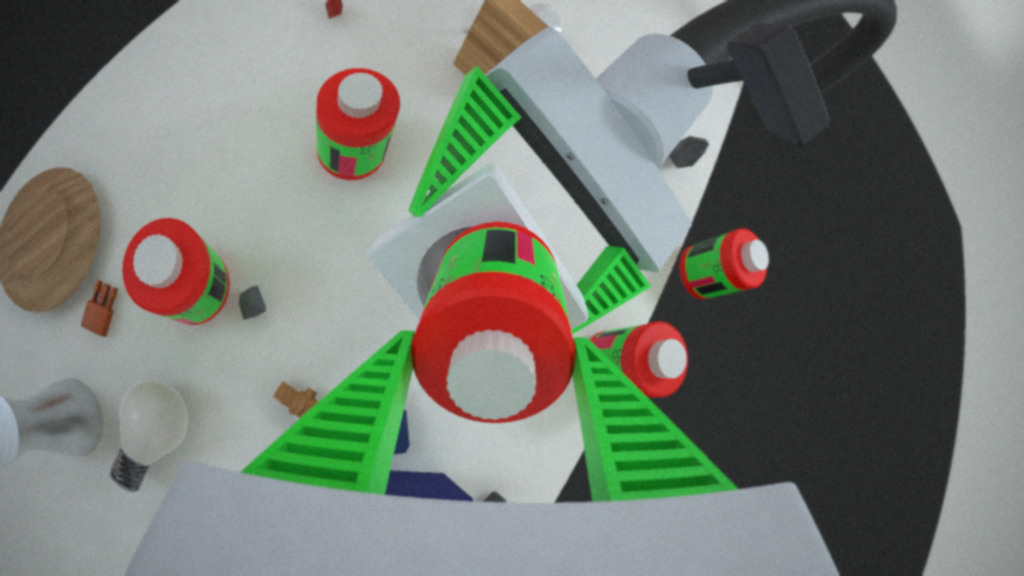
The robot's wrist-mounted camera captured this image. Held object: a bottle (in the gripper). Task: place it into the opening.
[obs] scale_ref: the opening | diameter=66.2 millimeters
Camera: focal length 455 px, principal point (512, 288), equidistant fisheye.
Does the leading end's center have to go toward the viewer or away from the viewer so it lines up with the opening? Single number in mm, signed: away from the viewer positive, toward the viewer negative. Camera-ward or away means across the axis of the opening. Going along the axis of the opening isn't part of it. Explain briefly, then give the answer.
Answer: Leading end at (498, 276), opening at (479, 286)
Gap along the axis ≈ 3.0 mm
Pushed straight in, it lands at (498, 274)
Its miss has a component of 13.9 px toward the viewer
Scale that way ≈ 1.75 px/mm
Offset = 13.9 / 1.75 = 7.9 mm
Answer: +7.9

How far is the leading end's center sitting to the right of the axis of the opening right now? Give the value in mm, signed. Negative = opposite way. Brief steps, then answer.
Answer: Leading end at (498, 276), opening at (479, 286)
Gap along the axis ≈ 3.0 mm
Pushed straight in, it lands at (498, 274)
Its miss has a component of 17.6 px to the right
Scale that way ≈ 1.95 px/mm
Offset = 17.6 / 1.95 = 9.0 mm
Answer: +9.0

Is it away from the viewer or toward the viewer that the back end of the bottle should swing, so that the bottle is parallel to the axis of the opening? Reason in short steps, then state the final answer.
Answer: Leading end at (498, 276)
50 mm back along its center line: (495, 327)
If it were straight, that would be at (496, 331)
The difference has a component of 3.3 px toward the viewer
At about 2.07 px/mm, that's 3.3 / 2.07 = 1.6 mm
Its back end leans asin(1.6 / 50) = 2° that way, so its leading end points away from the viewer
Answer: Away

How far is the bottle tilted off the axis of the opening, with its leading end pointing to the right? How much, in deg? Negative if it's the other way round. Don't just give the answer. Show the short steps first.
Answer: Leading end at (498, 276)
50 mm back along its center line: (495, 327)
If it were straight, that would be at (496, 331)
The difference has a component of 1.4 px to the left
At about 2.47 px/mm, that's 1.4 / 2.47 = 0.6 mm
Its back end leans asin(0.6 / 50) = 1° that way, so its leading end points to the right
Answer: +1

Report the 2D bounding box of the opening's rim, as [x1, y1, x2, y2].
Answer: [416, 226, 543, 339]

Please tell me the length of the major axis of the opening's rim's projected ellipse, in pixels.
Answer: 127 px

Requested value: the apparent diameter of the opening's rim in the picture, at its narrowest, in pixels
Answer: 113 px

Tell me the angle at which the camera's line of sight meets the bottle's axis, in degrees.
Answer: 24°

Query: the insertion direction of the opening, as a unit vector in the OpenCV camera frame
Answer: [-0.01, -0.46, 0.89]

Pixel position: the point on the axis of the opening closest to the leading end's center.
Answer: (479, 289)
